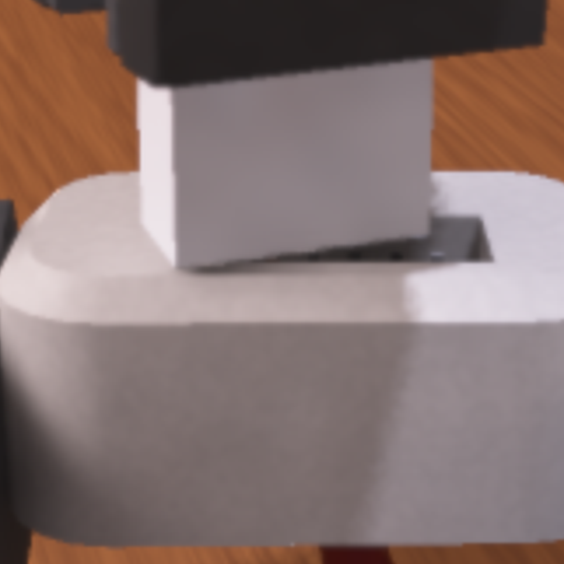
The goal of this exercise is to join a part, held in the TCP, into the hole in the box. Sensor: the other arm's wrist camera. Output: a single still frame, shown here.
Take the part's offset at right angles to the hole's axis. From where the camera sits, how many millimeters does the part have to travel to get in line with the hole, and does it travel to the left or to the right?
4.2 mm, to the right
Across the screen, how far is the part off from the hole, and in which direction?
4.2 mm to the left
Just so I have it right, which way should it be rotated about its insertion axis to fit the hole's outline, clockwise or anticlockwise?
Clockwise
